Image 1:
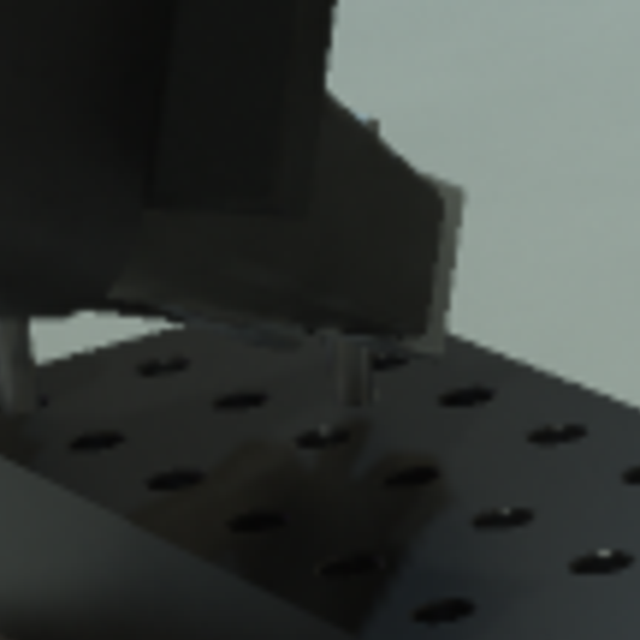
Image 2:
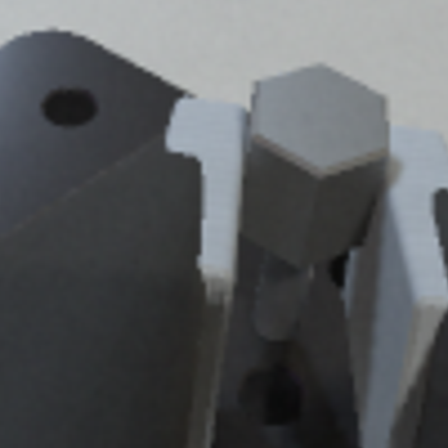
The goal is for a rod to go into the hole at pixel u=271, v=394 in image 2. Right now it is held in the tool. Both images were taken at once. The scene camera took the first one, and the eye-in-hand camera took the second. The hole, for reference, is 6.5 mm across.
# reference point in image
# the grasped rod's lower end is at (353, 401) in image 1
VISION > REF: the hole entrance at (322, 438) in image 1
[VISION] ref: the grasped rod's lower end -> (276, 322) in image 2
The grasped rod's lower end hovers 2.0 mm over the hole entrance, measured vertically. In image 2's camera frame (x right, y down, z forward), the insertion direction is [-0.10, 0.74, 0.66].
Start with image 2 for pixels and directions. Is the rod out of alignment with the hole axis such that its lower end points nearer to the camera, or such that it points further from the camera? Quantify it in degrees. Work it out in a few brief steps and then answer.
Lower end at (276, 322)
30 mm back along its center line: (317, 129)
If it were straight, that would be at (317, 129)
The difference has a component of 0.0 px further from the camera
At about 8.13 px/mm, that's 0.0 / 8.13 = 0.0 mm
Its tail end leans asin(0.0 / 30) = 0° that way
Final answer: 0°
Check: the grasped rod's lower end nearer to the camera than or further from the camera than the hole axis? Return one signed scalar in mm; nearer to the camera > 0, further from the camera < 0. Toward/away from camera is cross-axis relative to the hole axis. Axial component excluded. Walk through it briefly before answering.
Image 2: lower end at (276, 322), hole at (271, 394)
Image 1: lower end at (353, 401), hole at (322, 438)
Let g be the gap along the axis, d the offset away from image 2's camera, and s the offset to the right in image 2
s ≈ -1.2 mm
In image 2 it looks 7.3 mm out along the axis: 0.51 g + 0.86 d + 0.01 s = 7.3
In image 1 it looks 3.6 mm out along the axis: 0.96 g + 0.21 d - 0.2 s = 3.6
Solving: g = 1.9 mm, d = 7.4 mm
Final answer: -7.4
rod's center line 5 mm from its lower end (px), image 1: (348, 358)
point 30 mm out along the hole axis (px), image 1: (286, 177)
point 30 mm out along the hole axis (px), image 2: (314, 208)
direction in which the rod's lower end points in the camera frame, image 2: [-0.10, 0.74, 0.66]
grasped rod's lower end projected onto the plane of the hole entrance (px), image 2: (274, 332)
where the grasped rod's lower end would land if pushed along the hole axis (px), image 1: (356, 417)
